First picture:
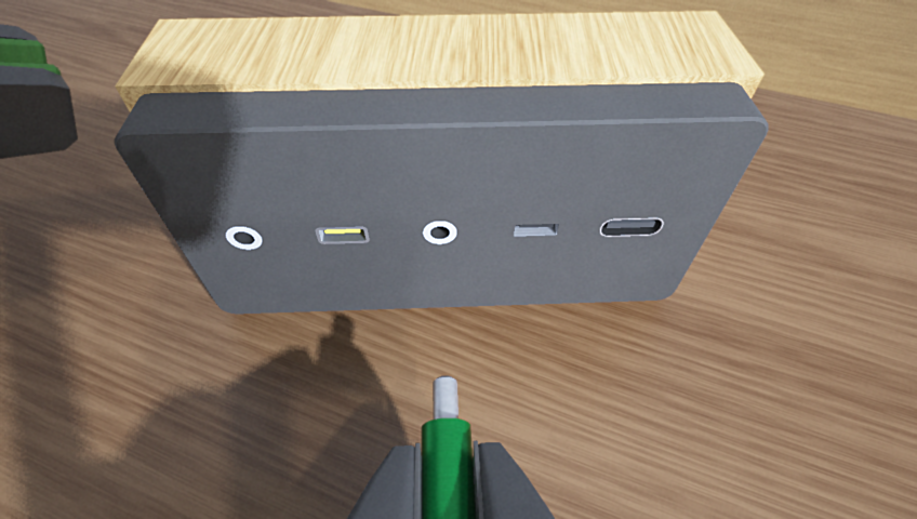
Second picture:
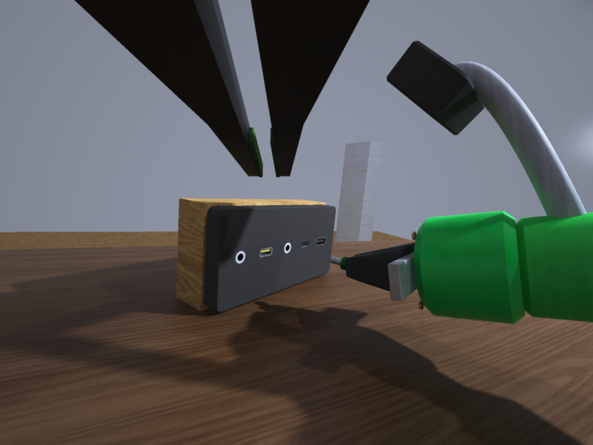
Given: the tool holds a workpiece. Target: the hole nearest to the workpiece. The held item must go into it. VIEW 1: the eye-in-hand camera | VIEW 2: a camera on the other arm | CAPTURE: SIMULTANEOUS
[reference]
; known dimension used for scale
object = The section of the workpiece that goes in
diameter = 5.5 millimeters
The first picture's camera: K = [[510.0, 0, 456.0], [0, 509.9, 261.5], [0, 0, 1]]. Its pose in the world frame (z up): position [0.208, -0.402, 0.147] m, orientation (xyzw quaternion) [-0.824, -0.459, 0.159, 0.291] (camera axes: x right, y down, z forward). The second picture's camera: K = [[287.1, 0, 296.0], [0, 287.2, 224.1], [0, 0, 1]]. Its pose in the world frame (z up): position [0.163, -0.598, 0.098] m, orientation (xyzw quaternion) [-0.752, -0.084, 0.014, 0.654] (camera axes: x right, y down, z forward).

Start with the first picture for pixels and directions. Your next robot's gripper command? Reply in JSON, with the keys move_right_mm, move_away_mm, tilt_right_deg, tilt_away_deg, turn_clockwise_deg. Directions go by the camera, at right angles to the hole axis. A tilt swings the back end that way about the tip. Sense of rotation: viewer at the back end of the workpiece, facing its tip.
{"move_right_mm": -0.1, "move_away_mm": 0.0, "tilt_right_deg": 0, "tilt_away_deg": 0, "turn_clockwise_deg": 0}
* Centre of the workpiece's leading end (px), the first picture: [444, 379]
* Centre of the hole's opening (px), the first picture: [440, 232]
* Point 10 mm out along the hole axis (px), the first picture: [440, 260]
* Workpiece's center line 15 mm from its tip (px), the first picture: [446, 446]
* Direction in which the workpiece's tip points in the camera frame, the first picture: [-0.04, -0.78, 0.63]
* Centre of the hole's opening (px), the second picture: [287, 247]
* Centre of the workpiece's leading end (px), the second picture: [331, 259]
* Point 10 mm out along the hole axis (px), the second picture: [296, 250]
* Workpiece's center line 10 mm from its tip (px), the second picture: [342, 262]
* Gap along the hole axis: 44.5 mm
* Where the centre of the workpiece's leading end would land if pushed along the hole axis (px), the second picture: [287, 247]
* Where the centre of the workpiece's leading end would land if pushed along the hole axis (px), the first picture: [440, 232]
